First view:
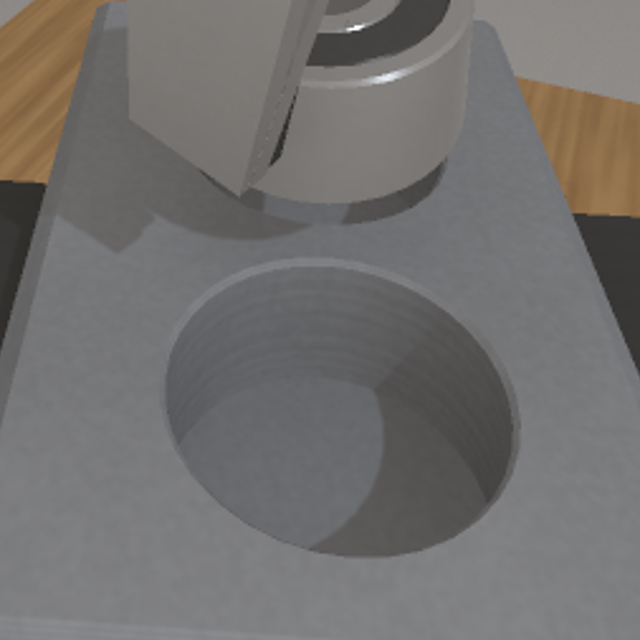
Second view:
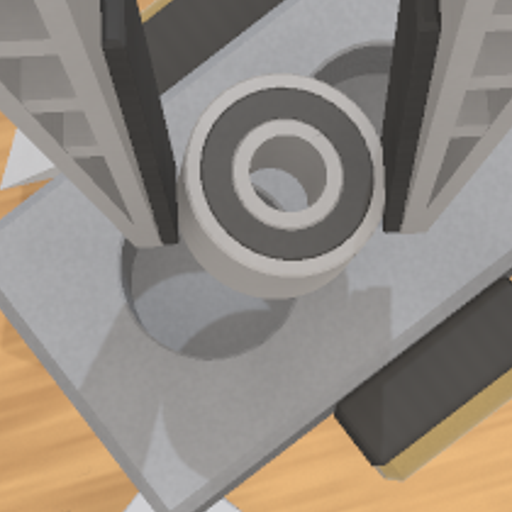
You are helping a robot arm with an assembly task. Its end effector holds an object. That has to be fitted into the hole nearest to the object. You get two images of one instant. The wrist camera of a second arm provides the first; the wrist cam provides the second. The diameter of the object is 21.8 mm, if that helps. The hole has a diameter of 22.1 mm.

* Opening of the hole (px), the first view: (314, 135)
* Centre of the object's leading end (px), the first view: (319, 89)
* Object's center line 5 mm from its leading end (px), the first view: (320, 38)
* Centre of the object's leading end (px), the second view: (271, 204)
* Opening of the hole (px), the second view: (209, 266)
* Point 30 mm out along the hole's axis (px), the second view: (188, 206)
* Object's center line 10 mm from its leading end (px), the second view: (287, 175)
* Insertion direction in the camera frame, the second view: [0.02, 0.01, 1.00]
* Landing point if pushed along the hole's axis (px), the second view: (273, 225)
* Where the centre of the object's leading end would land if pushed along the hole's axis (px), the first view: (311, 204)
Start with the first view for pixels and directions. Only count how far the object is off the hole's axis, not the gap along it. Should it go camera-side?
No.
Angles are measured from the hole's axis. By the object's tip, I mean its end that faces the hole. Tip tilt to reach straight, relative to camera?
11° toward the camera.
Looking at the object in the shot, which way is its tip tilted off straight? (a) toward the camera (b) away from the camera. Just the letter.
b
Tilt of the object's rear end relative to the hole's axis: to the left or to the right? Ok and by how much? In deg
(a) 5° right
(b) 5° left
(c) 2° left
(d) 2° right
c
